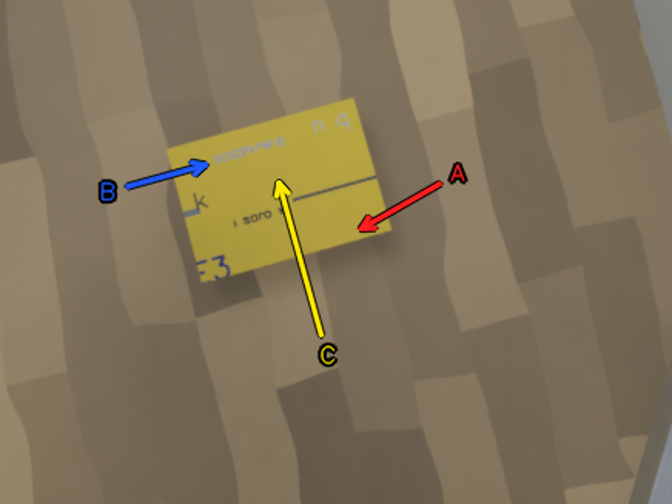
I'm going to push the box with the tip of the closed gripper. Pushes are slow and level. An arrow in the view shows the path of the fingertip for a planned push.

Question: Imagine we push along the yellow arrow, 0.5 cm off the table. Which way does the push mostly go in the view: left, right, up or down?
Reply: up

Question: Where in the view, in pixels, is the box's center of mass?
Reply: (280, 192)

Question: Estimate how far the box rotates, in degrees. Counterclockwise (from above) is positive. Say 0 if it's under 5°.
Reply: 0
